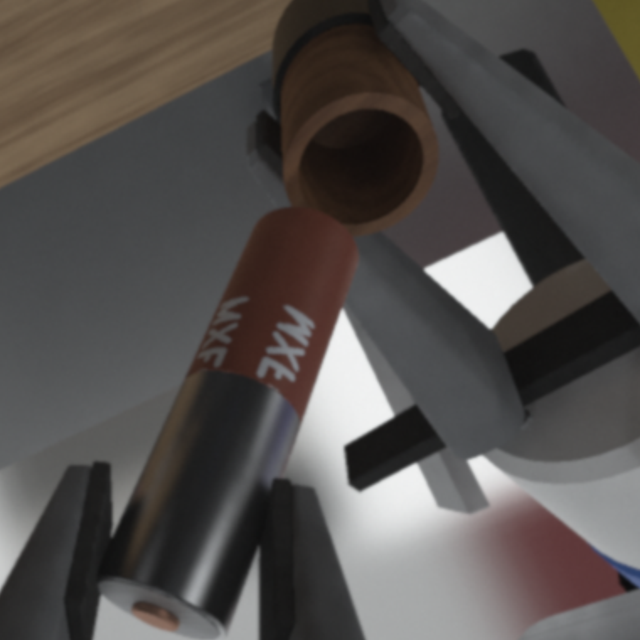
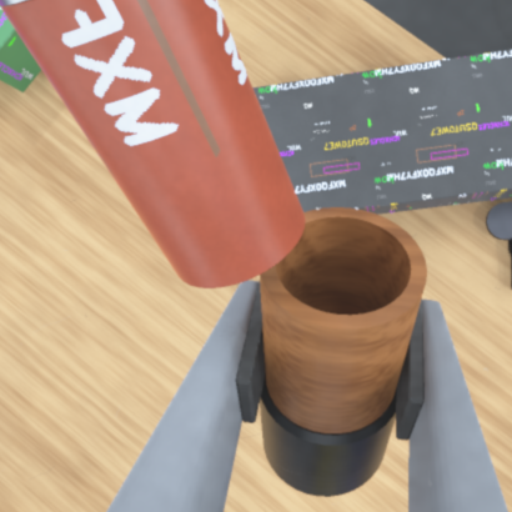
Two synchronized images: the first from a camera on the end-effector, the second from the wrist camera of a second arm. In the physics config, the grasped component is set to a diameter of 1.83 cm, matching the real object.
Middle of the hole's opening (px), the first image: x=359, y=170
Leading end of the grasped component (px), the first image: x=304, y=249
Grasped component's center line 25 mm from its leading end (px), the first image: x=257, y=365
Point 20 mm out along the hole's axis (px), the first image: x=372, y=240
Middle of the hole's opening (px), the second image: x=343, y=261
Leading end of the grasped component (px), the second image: x=240, y=241
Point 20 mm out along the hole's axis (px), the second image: x=356, y=138
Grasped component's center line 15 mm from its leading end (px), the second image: x=188, y=141
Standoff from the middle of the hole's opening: 0.004 m
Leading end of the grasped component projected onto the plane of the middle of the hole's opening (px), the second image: x=242, y=263
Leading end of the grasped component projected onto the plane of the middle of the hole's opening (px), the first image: x=303, y=235

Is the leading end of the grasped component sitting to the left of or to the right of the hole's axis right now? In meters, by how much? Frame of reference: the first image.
0.010 m left

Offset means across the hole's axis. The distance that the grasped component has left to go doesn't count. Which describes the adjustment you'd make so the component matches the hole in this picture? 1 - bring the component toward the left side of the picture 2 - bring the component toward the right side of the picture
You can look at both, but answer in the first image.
2

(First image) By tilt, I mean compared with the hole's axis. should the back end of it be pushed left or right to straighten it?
right

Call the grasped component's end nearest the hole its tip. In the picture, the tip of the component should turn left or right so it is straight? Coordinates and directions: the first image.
left

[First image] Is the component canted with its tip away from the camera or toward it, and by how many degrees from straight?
Tip toward the camera, 9°

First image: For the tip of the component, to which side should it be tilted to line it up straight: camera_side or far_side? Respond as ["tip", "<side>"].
["tip", "far_side"]

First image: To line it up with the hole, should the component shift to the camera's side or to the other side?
the camera's side

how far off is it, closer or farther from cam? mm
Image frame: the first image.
farther, 10 mm
